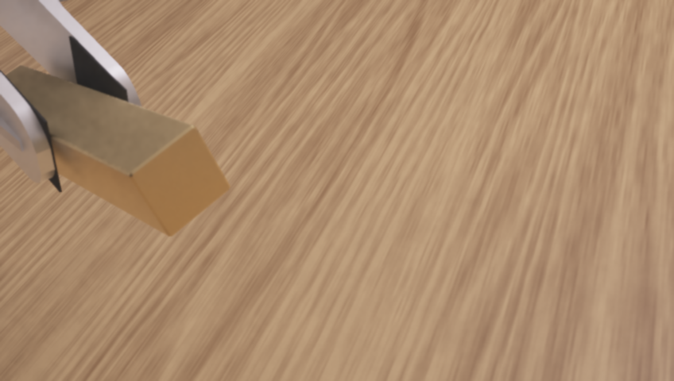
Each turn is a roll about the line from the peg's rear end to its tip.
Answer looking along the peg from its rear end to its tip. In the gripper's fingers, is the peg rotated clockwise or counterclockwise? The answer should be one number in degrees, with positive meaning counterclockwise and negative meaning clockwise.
-14.2
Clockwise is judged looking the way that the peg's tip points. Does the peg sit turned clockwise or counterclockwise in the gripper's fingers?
clockwise
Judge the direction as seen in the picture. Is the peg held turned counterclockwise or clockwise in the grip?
counterclockwise
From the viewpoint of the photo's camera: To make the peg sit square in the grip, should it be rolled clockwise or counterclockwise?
clockwise
